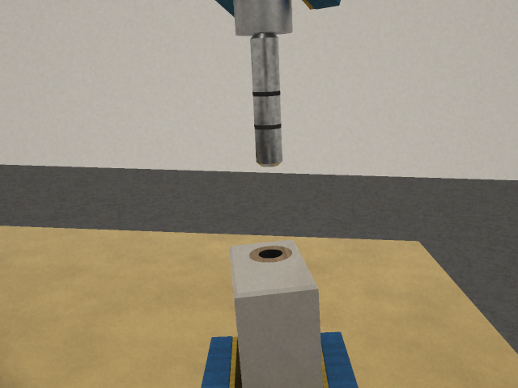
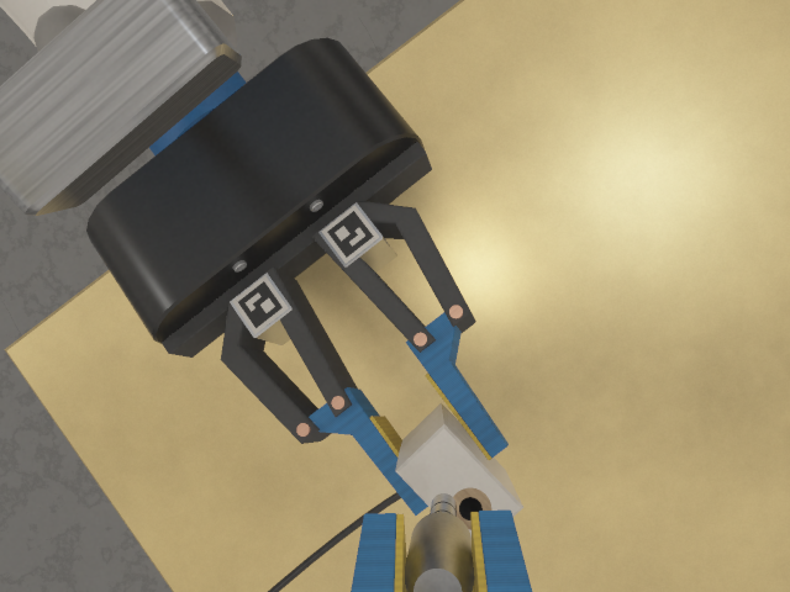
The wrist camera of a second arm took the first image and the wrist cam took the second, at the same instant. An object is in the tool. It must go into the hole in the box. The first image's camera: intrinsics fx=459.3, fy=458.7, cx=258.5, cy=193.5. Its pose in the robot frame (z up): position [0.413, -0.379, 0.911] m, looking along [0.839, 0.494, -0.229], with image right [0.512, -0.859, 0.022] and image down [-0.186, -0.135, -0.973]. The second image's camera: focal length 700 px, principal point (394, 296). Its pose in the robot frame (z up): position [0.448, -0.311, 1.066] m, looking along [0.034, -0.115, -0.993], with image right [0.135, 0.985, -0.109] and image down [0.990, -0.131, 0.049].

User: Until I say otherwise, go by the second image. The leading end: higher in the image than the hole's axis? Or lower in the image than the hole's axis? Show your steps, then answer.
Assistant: Leading end at (443, 505), hole at (470, 508)
Gap along the axis ≈ 27.7 mm
Pushed straight in, it lands at (441, 479)
Its miss has a component of 29.2 px up in the image
Scale that way ≈ 3.47 px/mm
Offset = 29.2 / 3.47 = 8.4 mm
=> Higher
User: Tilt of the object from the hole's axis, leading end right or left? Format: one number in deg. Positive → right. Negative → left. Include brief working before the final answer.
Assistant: Leading end at (443, 505)
50 mm back along its center line: (438, 577)
If it were straight, that would be at (449, 580)
The difference has a component of 10.9 px left
At about 5.56 px/mm, that's 10.9 / 5.56 = 2.0 mm
Its rear end leans asin(2.0 / 50) = 2° that way, so its leading end points right
=> +2
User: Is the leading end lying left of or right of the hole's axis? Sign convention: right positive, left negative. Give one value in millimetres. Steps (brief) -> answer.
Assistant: Leading end at (443, 505), hole at (470, 508)
Gap along the axis ≈ 27.7 mm
Pushed straight in, it lands at (441, 479)
Its miss has a component of 28.7 px left
Scale that way ≈ 3.45 px/mm
Offset = 28.7 / 3.45 = 8.3 mm
=> -8.3
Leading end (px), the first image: (269, 165)
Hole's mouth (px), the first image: (270, 253)
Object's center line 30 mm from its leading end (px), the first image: (263, 33)
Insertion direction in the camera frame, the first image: [0.07, 0.97, 0.25]
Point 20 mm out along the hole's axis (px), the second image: (475, 530)
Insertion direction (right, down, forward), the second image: [0.05, 0.03, 1.00]
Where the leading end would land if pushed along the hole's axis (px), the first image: (276, 270)
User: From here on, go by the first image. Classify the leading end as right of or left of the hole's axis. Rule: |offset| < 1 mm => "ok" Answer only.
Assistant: Right
